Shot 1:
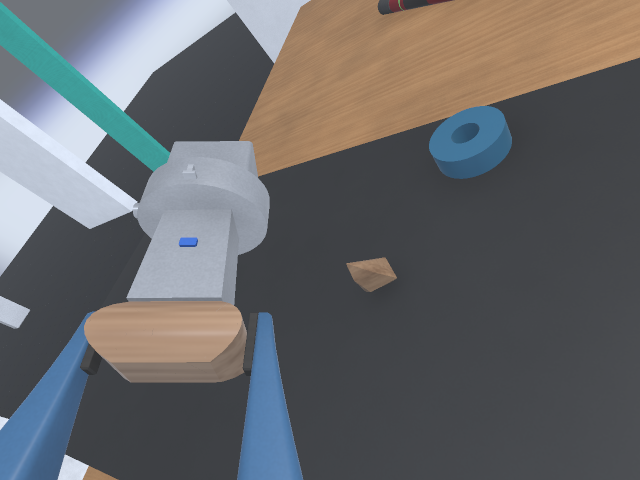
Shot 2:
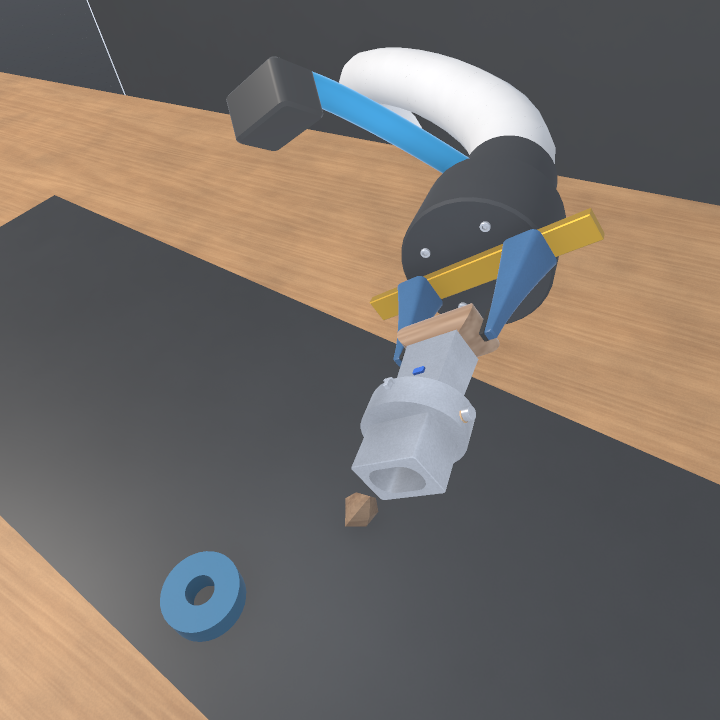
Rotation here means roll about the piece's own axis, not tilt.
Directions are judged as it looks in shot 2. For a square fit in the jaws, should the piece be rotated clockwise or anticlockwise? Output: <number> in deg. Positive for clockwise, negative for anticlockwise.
0

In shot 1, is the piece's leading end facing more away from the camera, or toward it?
Away
